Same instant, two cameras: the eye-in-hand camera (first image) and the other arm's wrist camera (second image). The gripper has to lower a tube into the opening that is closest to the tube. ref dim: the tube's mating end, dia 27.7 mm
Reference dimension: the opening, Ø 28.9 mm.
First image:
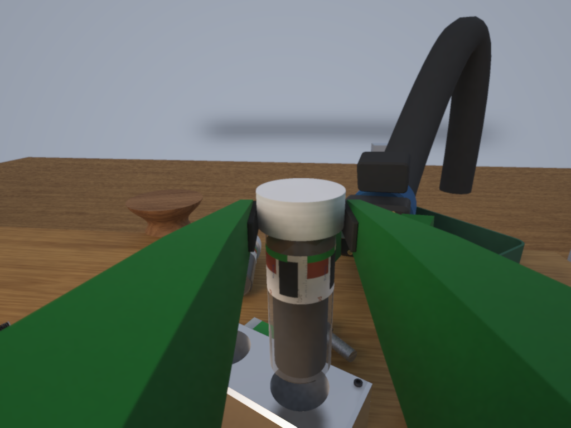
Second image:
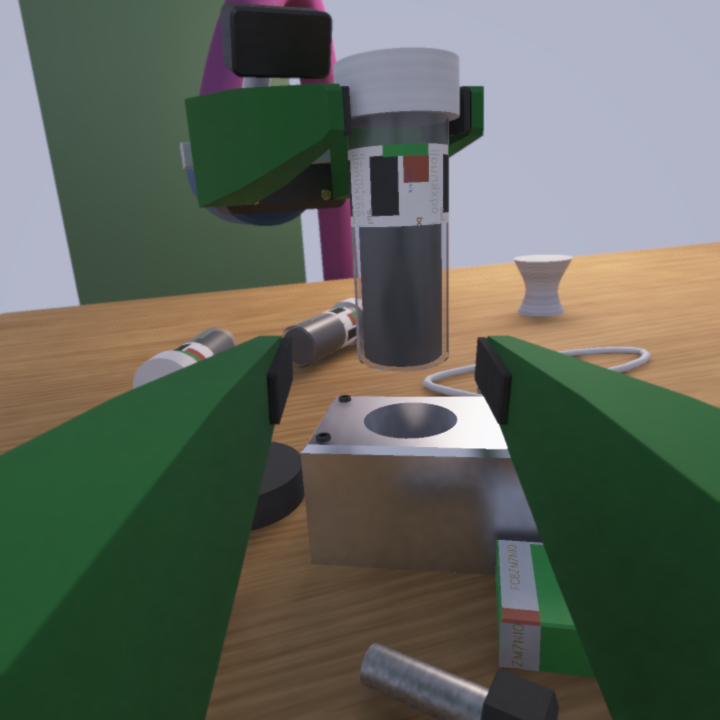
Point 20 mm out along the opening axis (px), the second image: [408, 356]
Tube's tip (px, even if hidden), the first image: [300, 360]
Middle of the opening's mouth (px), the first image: [299, 384]
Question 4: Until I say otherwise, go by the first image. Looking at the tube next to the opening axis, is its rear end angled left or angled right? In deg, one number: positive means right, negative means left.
-0.8
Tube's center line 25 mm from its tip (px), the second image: [401, 277]
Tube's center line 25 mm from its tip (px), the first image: [300, 314]
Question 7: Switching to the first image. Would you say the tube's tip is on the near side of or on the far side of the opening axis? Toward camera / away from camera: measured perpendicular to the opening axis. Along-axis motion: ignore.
Near side
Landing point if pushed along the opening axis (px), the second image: [405, 415]
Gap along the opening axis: 18 mm
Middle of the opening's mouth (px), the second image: [410, 419]
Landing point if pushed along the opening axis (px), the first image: [299, 390]
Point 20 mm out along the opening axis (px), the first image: [300, 351]
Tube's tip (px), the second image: [403, 359]
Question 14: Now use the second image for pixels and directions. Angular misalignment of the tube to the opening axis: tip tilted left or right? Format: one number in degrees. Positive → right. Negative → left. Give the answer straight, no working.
-0.7
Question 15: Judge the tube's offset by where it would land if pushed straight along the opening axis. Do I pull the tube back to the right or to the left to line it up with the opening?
right
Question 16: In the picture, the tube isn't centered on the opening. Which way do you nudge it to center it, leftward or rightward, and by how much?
Rightward, 2 mm
